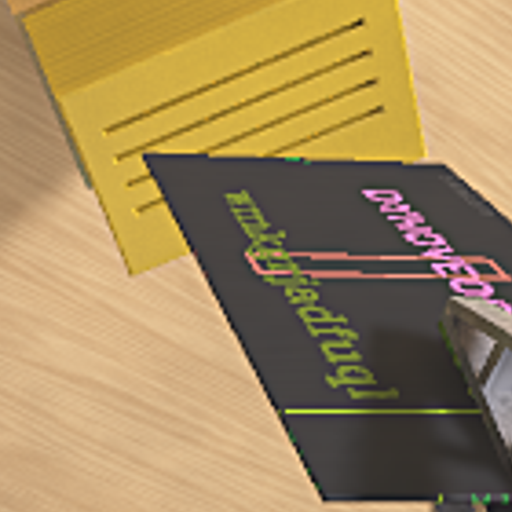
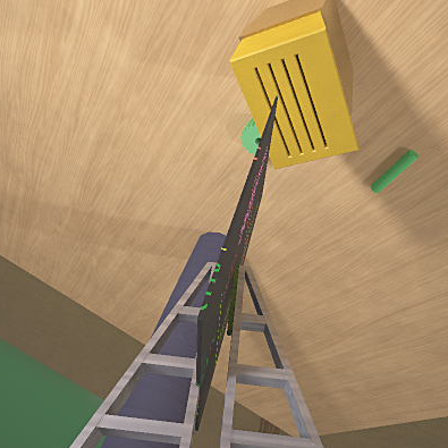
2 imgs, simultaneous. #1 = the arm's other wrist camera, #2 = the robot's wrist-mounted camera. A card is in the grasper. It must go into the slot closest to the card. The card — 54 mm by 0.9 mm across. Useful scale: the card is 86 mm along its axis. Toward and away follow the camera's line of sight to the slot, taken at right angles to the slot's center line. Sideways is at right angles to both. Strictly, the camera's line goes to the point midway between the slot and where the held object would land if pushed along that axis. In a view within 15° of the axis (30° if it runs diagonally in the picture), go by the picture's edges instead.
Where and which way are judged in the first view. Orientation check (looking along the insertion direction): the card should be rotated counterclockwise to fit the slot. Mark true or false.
True

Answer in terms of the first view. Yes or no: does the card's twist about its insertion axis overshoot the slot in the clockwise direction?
Yes

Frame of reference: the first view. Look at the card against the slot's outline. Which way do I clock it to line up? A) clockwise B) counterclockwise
B

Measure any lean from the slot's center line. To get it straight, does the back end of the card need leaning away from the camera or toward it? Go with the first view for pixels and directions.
Away from the camera
